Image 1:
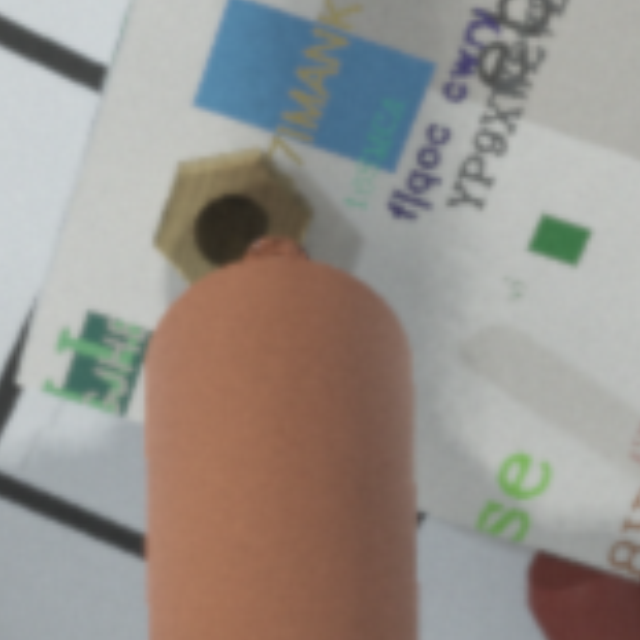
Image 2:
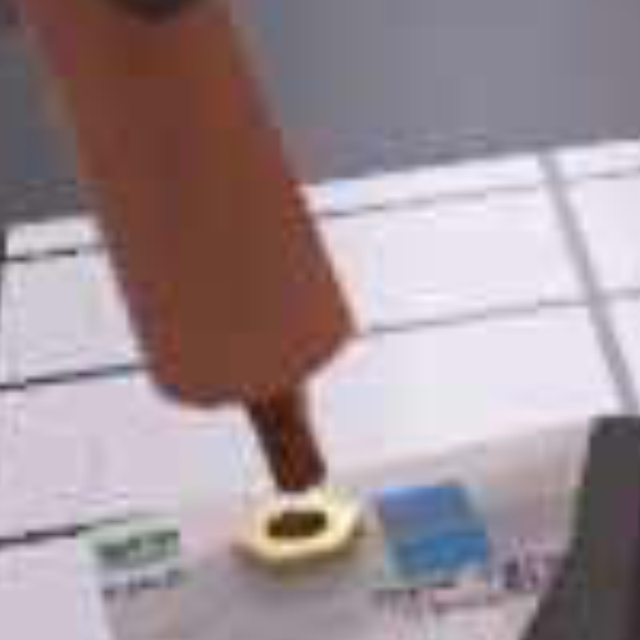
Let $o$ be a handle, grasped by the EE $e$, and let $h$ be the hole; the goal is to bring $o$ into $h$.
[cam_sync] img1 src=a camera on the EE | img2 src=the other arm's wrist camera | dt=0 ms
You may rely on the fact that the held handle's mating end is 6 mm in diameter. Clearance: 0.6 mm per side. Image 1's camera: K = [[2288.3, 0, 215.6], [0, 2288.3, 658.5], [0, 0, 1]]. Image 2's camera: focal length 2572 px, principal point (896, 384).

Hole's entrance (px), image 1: (232, 232)
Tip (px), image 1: (276, 265)
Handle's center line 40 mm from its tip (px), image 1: (281, 542)
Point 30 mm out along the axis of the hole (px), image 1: (226, 363)
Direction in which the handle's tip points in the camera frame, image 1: [0.01, -0.64, 0.77]
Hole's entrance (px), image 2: (297, 524)
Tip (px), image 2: (302, 478)
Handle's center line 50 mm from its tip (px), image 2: (148, 73)
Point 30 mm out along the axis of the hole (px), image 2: (252, 281)
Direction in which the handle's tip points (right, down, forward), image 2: [0.17, 0.81, 0.57]
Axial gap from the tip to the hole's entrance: 7.7 mm
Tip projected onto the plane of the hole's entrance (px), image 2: (313, 539)
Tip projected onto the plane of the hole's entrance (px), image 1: (276, 234)

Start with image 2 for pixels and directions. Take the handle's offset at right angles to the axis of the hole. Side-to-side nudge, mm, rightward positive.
-1.4 mm

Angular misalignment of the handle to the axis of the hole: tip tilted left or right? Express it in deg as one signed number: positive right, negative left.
9

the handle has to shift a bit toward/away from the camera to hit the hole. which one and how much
away, 3.7 mm

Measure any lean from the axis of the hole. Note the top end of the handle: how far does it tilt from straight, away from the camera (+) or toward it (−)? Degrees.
-4°

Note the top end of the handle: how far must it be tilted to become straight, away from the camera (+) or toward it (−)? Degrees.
4°
